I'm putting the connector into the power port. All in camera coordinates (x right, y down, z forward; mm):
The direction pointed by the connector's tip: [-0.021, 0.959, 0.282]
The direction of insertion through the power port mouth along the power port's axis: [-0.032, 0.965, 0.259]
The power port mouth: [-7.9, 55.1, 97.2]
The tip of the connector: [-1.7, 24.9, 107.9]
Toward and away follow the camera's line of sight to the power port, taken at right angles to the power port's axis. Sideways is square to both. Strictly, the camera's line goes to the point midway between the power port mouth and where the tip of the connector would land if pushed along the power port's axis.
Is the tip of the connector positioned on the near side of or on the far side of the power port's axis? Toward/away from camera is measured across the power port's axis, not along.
Far side
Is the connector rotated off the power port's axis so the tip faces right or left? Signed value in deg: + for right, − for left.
1
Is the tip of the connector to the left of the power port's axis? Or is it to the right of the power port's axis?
Right
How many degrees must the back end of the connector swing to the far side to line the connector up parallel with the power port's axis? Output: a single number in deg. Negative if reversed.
1
